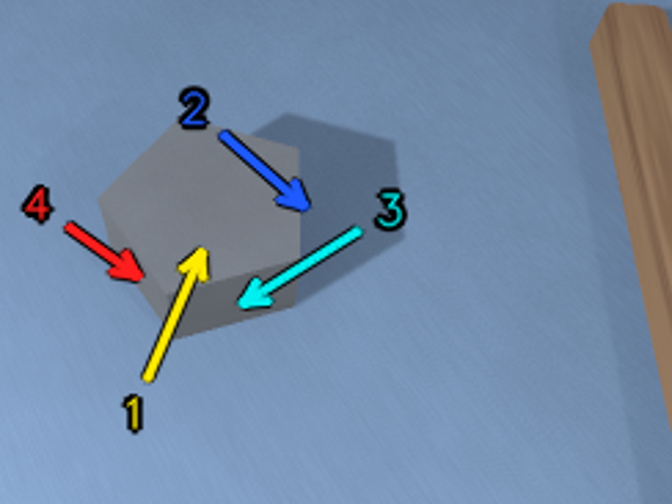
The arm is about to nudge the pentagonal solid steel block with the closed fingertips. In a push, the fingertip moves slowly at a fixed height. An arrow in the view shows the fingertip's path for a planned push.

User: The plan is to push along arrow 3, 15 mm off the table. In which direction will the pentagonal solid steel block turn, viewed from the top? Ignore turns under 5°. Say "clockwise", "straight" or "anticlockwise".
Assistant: clockwise
